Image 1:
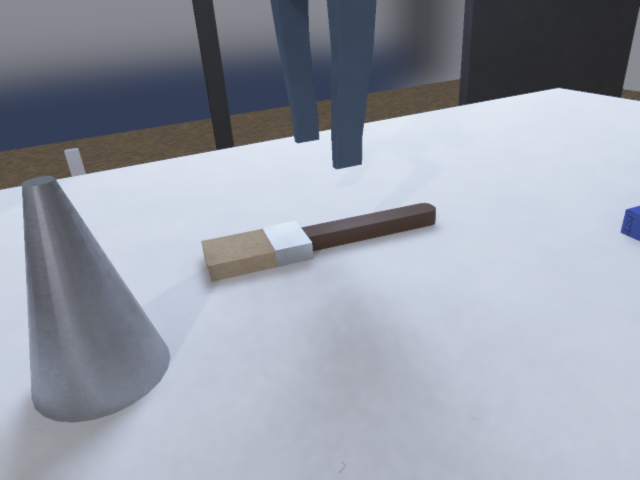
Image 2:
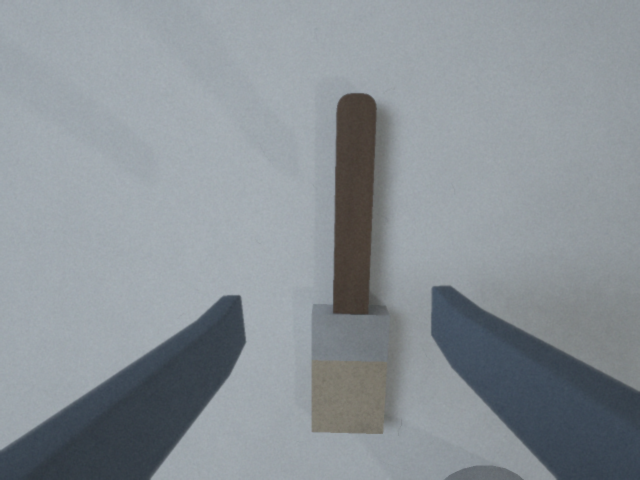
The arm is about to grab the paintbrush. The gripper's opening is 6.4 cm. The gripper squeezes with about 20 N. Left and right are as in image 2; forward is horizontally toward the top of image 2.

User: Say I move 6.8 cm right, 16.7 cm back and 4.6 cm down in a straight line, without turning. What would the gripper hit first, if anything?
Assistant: The solid steel cone
